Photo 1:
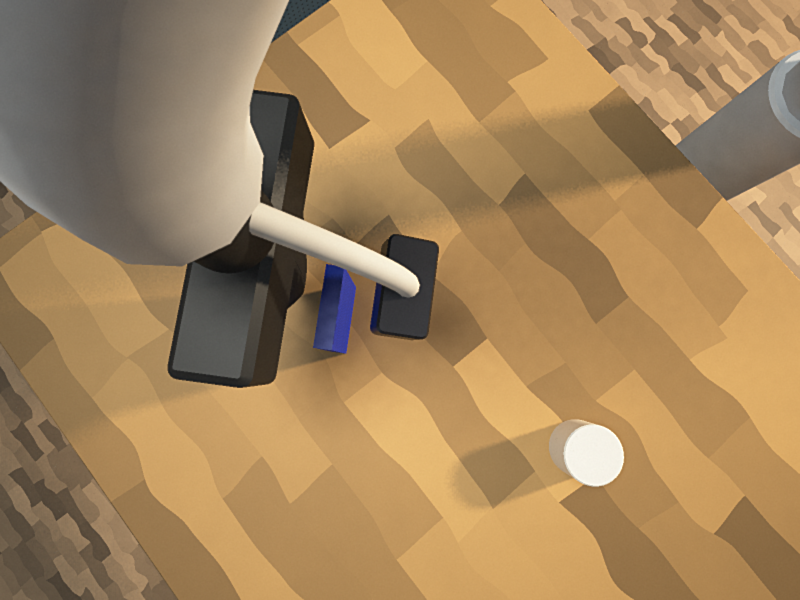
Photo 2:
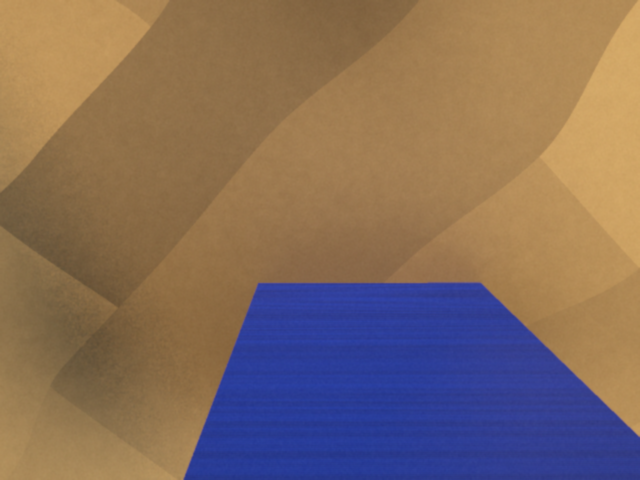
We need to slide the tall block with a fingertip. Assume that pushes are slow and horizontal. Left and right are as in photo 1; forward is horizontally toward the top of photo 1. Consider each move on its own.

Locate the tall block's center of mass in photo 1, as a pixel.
(337, 313)

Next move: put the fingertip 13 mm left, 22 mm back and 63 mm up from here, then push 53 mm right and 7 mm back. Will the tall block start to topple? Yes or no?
Yes

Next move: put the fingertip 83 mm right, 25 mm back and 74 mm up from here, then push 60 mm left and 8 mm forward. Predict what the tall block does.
It starts to tip over.

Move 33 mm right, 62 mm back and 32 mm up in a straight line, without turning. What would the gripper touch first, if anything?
The tall block
